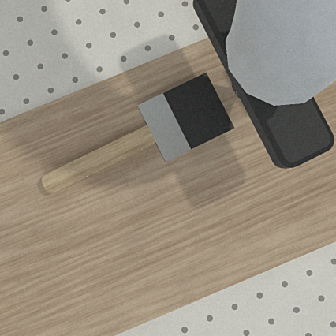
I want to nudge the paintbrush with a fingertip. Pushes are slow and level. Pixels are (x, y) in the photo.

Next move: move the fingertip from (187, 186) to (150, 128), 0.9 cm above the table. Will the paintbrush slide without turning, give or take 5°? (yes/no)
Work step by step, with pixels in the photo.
In the photo, it goes mostly up.
The center of mass is at (154, 132).
The push's line passes through the center of mass.
Pushing up, through the center of mass, slides it with almost no turn.
Answer: yes
